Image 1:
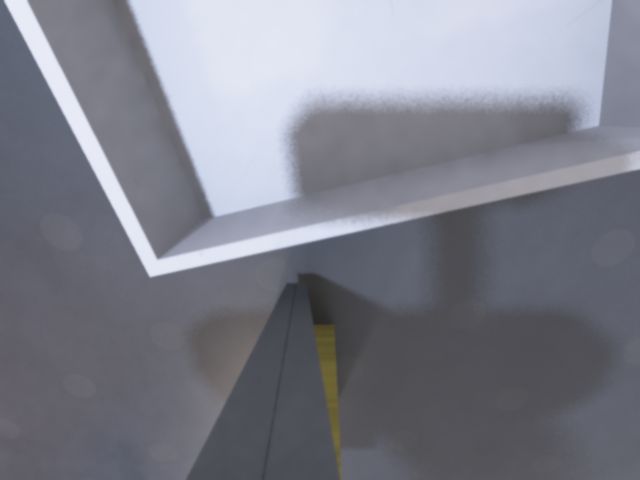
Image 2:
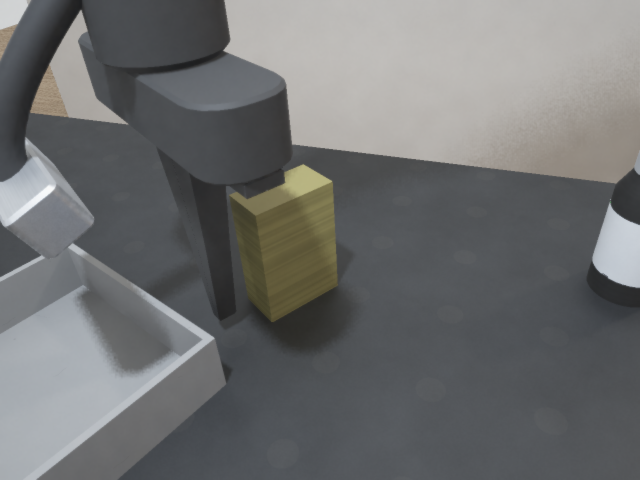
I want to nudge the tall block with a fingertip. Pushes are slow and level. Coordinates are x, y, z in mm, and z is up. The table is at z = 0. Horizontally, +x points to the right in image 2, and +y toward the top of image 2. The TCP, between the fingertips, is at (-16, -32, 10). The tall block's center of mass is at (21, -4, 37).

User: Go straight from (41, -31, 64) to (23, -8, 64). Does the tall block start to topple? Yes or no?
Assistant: Yes
